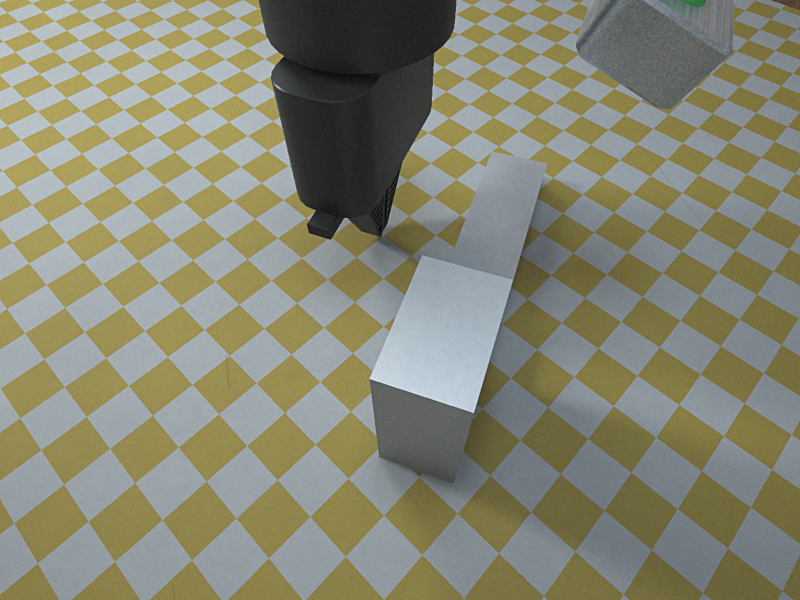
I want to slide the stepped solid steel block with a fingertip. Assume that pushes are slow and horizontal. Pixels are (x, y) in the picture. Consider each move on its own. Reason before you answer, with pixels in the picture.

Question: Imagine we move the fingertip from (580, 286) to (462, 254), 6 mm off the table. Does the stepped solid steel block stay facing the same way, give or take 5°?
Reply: Center of mass: (459, 326)
Looking along the push, its line passes 50 mm right of the center of mass.
Pushing on the right turns it counterclockwise.
Answer: No

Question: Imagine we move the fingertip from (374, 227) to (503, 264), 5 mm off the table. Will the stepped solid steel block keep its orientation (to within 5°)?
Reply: Center of mass: (459, 326)
Looking along the push, its line passes 51 mm left of the center of mass.
Pushing on the left turns it clockwise.
Answer: No.
